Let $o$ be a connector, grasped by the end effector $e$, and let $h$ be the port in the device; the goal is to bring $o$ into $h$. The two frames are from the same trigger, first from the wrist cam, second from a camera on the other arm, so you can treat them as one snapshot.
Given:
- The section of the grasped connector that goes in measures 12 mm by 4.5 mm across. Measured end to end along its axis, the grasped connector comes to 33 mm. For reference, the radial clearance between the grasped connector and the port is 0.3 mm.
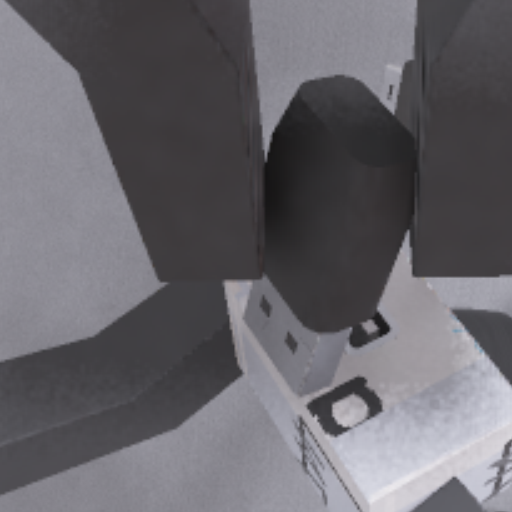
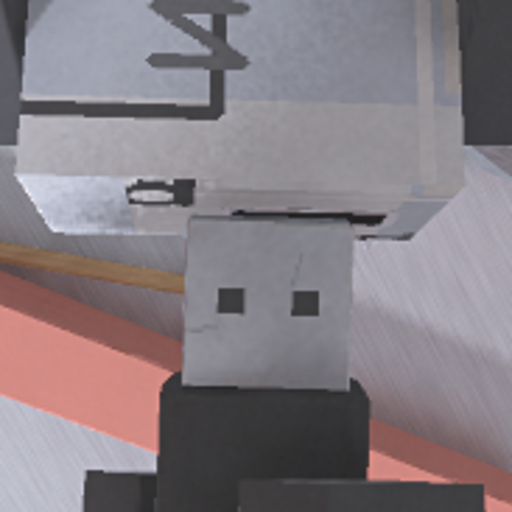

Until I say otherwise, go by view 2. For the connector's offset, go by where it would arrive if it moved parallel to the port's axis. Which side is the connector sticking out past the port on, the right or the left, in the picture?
left

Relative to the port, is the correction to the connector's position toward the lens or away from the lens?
Away from the lens

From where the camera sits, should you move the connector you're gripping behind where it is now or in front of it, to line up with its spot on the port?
Behind

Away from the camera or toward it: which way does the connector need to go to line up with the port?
away

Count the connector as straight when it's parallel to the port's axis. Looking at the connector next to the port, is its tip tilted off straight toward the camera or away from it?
Its tip is tilted off toward the camera.

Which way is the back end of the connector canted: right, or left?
It's canted left.
